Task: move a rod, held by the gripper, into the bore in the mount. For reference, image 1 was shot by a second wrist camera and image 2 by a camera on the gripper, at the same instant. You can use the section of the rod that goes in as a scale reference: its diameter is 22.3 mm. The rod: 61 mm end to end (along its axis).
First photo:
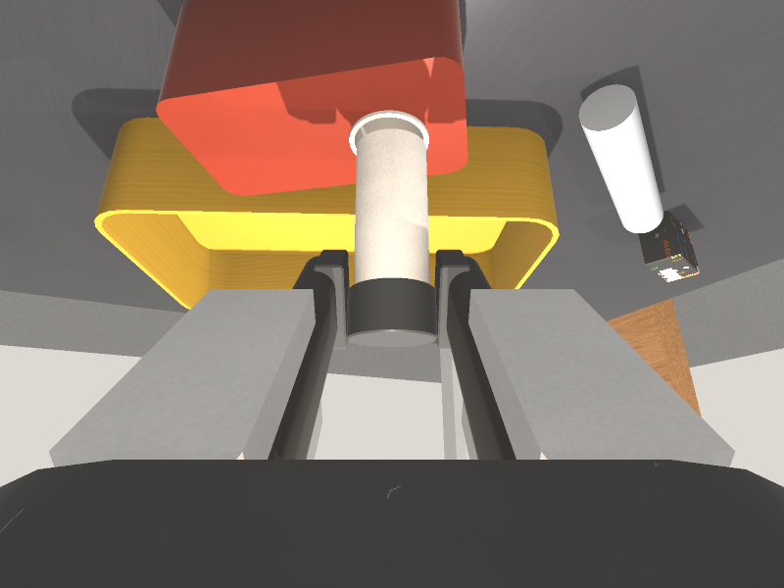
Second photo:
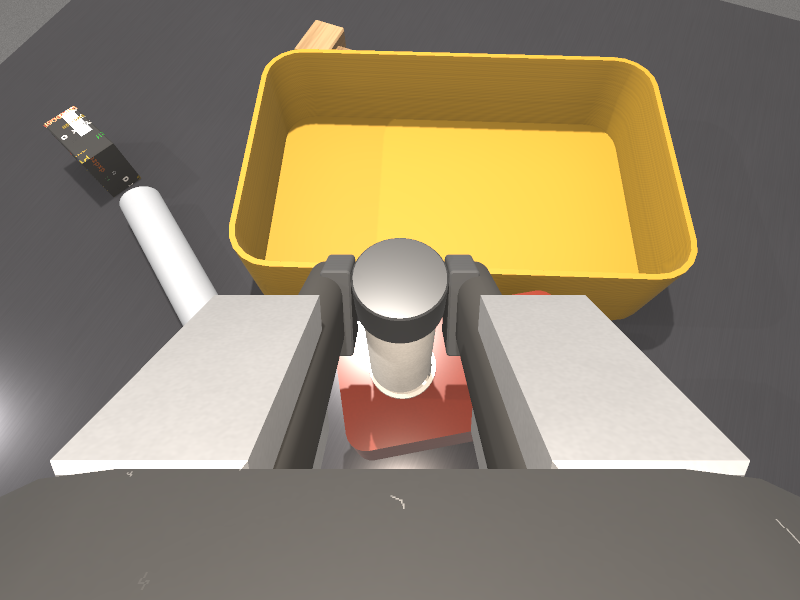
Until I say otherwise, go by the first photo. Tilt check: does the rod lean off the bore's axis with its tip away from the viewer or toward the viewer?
toward
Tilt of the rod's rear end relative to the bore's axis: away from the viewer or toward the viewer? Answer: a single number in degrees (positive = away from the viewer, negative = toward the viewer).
6
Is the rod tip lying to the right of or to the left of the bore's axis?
right
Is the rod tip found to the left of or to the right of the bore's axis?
right
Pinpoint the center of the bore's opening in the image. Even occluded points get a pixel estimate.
[389, 142]
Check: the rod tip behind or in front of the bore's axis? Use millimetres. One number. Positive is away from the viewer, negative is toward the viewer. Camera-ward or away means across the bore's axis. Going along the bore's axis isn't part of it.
-0.6
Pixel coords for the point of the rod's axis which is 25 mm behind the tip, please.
[391, 222]
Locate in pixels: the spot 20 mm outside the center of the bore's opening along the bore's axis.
[389, 194]
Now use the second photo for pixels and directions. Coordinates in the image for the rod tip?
[400, 363]
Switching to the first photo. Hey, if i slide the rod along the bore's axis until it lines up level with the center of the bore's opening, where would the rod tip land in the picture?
[391, 141]
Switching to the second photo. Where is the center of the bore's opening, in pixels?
[402, 364]
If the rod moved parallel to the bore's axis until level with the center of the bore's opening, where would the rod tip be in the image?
[400, 366]
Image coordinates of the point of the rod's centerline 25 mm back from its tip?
[400, 335]
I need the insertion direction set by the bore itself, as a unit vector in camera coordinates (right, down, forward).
[0.00, 0.40, 0.92]
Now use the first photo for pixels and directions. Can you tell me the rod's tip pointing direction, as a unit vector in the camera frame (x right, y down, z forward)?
[0.00, -0.96, 0.27]
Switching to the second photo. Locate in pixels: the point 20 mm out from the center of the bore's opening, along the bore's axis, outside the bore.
[402, 349]
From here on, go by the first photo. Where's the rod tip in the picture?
[391, 150]
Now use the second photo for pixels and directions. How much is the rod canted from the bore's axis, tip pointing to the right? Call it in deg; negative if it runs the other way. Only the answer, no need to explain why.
0
